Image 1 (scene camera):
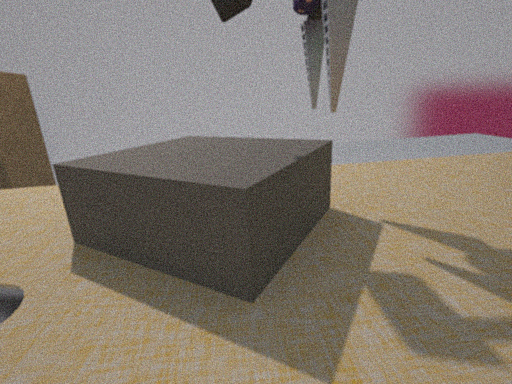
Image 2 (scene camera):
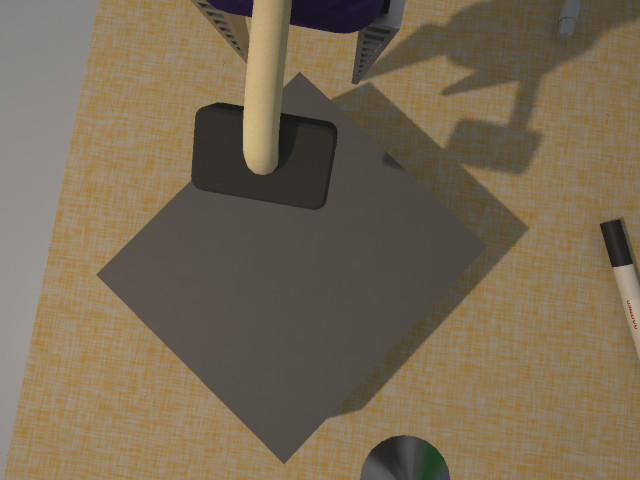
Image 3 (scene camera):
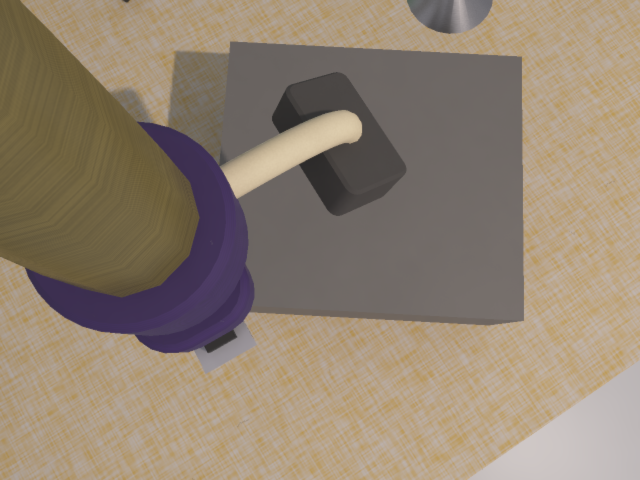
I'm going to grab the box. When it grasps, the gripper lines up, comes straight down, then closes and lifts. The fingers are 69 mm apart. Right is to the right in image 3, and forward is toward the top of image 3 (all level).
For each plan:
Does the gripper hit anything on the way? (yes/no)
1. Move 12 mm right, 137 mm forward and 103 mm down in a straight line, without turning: yes
